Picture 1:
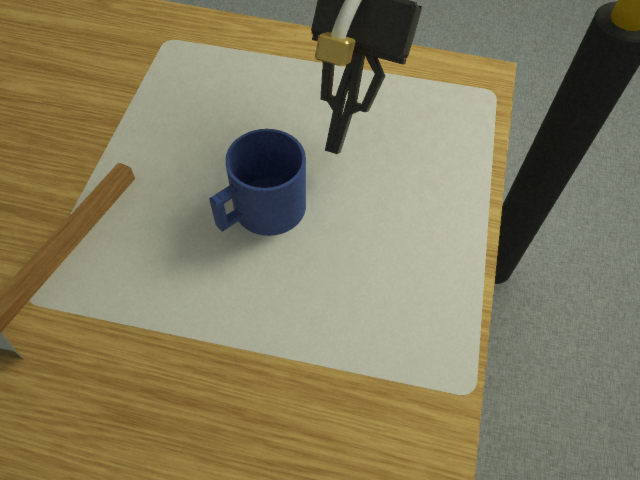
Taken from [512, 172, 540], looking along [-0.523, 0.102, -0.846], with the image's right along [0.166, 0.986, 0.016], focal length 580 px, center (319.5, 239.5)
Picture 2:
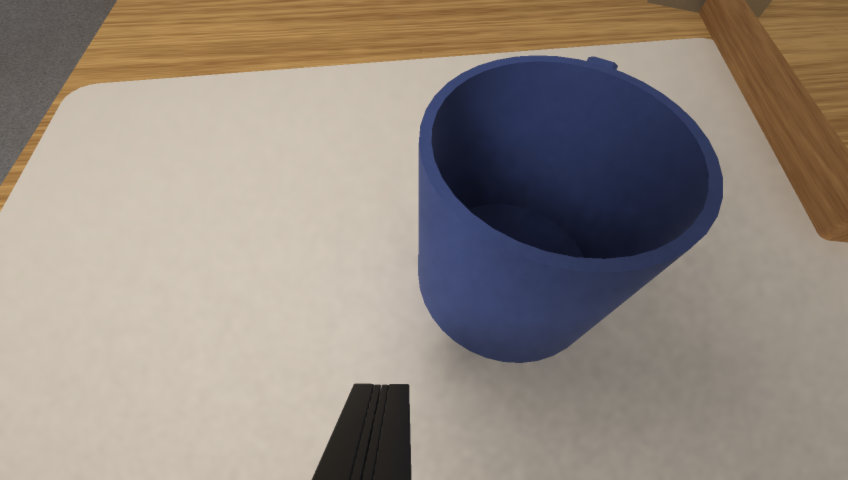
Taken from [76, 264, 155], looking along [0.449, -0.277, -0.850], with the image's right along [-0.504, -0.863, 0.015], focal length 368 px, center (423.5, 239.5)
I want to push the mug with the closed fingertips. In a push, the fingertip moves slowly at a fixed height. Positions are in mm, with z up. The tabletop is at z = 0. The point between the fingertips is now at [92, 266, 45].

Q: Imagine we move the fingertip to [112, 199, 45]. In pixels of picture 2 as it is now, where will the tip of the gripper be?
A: [526, 253]

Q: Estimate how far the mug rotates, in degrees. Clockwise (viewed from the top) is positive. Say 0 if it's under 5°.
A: -11

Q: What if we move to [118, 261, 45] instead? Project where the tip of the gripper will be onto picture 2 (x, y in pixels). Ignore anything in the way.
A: [357, 326]

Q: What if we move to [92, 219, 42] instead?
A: [514, 332]

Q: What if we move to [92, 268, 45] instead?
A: [375, 417]

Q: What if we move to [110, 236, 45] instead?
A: [439, 309]
